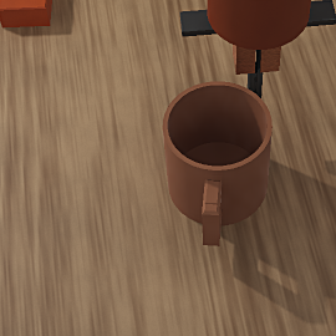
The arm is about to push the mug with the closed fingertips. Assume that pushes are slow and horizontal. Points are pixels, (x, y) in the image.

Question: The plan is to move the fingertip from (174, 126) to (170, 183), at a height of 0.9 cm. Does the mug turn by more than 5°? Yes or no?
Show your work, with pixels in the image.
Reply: In the image, it goes mostly down.
The center of mass is at (217, 165). Projected to the push's height, it's at (217, 182).
The push's line passes left of the center of mass.
Pushing down, left of the center of mass, turns it counterclockwise.
Answer: Yes
